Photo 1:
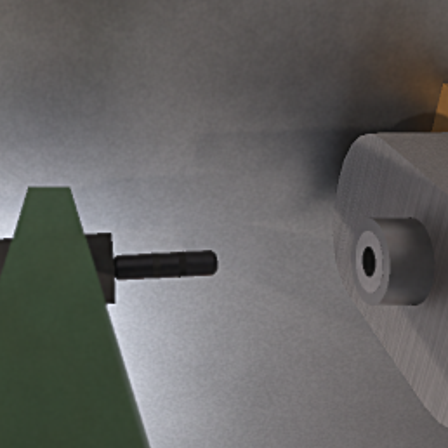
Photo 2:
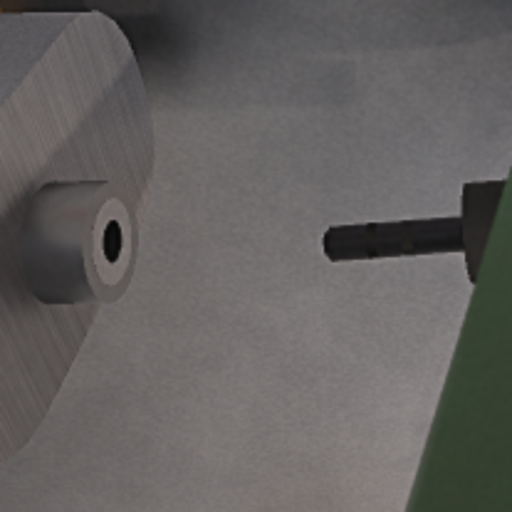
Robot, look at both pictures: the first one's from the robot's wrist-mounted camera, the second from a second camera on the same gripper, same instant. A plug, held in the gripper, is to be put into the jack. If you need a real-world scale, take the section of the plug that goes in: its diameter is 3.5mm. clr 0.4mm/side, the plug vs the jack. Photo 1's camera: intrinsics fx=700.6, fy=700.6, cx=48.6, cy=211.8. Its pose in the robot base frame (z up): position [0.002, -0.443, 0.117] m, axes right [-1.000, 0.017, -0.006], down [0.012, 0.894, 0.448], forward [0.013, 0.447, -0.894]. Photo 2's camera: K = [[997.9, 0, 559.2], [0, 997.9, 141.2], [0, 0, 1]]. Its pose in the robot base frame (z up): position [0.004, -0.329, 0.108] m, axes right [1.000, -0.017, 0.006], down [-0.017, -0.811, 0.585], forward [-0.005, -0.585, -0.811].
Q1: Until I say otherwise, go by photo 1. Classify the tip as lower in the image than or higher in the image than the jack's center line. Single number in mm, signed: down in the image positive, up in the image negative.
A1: 0

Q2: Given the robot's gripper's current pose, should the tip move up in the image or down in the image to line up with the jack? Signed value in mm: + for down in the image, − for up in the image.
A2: 0

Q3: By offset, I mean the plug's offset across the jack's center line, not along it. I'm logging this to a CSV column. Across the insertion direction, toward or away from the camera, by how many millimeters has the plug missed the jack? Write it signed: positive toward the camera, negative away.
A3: 1

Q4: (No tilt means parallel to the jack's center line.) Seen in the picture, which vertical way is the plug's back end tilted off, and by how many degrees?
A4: Down, 2°

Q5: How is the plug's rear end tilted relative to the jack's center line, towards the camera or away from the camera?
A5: away

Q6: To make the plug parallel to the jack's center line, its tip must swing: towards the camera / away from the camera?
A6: away
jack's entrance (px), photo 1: (369, 261)
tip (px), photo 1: (216, 262)
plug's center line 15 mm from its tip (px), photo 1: (106, 268)
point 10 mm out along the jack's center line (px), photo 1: (295, 262)
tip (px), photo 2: (326, 244)
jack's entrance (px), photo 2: (112, 241)
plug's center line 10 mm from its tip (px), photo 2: (428, 236)
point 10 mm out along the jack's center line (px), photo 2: (214, 239)
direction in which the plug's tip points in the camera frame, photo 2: [-1.00, 0.08, 0.02]
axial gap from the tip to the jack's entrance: 21 mm
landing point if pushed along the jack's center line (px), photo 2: (111, 248)
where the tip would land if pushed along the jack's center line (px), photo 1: (371, 260)
